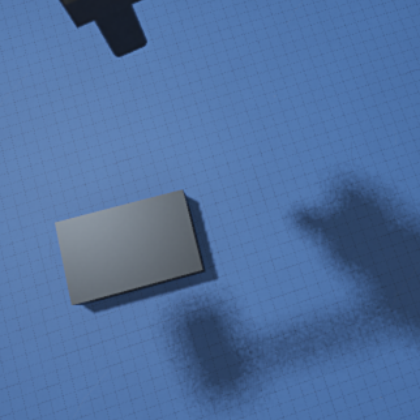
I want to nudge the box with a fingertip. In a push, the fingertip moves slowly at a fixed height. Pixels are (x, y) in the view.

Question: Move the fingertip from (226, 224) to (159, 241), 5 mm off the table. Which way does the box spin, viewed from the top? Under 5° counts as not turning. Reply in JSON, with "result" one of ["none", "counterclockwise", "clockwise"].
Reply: {"result": "none"}
